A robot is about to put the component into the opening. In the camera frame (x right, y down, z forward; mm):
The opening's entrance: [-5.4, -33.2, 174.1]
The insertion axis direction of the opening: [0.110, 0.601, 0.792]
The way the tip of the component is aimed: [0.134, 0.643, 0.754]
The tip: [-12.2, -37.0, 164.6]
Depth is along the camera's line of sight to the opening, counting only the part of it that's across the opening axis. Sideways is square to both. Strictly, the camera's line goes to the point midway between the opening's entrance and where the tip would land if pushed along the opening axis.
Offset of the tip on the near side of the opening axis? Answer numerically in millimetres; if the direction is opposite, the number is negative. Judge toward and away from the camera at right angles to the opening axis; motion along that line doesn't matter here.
2
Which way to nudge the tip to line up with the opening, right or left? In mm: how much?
Right, 6 mm
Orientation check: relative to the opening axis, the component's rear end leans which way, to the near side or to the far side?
Far side
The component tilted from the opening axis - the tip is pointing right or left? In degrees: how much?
Right, 1°
